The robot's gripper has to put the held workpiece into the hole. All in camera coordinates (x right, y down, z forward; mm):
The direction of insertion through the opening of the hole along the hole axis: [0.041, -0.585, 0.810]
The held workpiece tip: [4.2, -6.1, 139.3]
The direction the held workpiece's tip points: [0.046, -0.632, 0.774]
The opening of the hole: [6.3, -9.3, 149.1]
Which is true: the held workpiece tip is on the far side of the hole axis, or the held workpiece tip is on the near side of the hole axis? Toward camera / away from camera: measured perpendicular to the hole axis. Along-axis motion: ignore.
near side
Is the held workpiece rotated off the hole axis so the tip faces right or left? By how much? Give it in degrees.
0°
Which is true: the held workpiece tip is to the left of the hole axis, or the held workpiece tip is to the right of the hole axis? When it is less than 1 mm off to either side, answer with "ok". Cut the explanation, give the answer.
left
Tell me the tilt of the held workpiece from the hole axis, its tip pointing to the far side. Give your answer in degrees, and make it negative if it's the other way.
-3
